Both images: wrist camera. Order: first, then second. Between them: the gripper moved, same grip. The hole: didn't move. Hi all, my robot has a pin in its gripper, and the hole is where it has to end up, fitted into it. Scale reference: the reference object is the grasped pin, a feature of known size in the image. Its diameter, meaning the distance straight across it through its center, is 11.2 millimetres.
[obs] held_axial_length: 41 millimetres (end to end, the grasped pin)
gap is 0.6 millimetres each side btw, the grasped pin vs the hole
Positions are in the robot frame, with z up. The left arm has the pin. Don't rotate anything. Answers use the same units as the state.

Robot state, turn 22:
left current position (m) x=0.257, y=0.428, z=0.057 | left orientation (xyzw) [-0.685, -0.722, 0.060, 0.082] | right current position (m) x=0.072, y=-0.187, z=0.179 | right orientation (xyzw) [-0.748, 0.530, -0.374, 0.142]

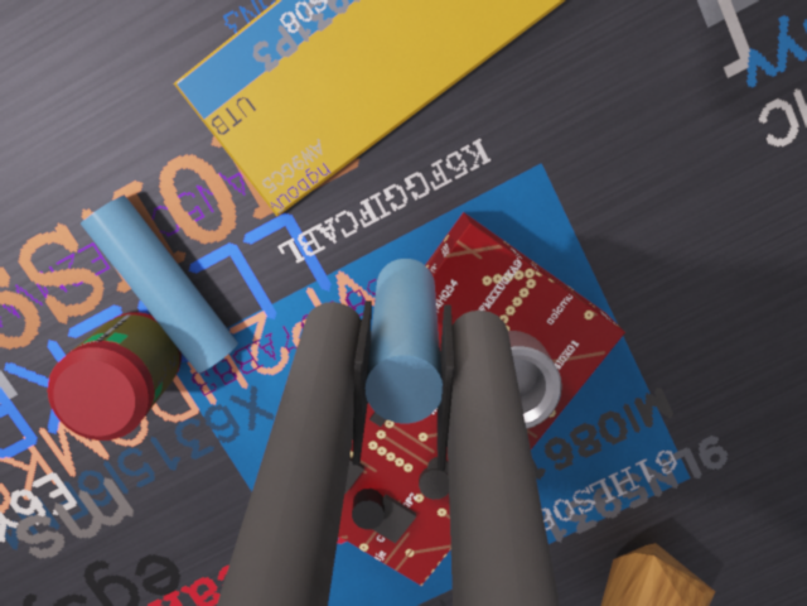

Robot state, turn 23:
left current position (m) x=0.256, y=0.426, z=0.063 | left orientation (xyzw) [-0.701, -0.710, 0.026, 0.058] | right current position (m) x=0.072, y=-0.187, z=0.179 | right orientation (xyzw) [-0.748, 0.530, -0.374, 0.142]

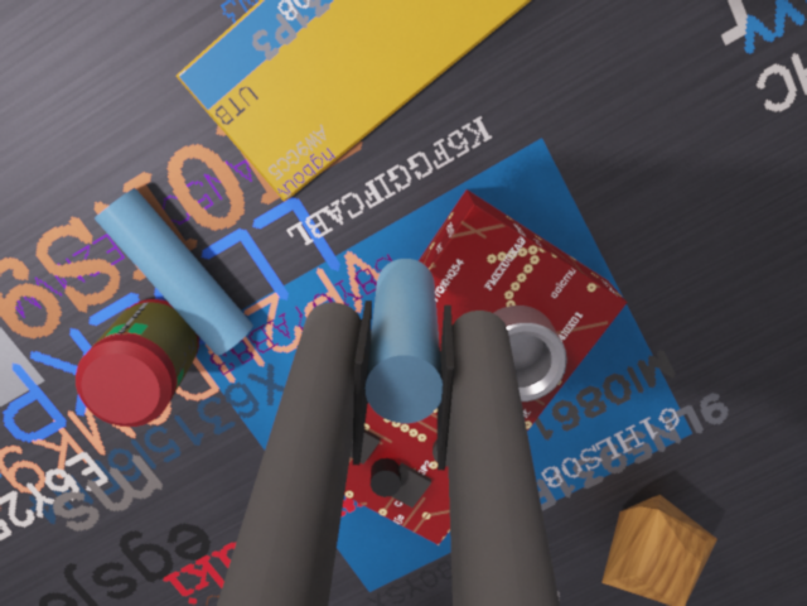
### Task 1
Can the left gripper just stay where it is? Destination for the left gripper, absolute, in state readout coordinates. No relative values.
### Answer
x=0.256, y=0.426, z=0.063
